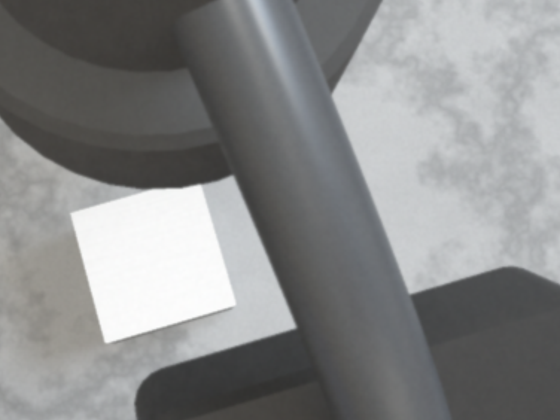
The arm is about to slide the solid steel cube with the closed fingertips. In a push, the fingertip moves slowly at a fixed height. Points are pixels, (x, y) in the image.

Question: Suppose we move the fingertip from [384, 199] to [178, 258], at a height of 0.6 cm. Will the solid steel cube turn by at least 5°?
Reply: No
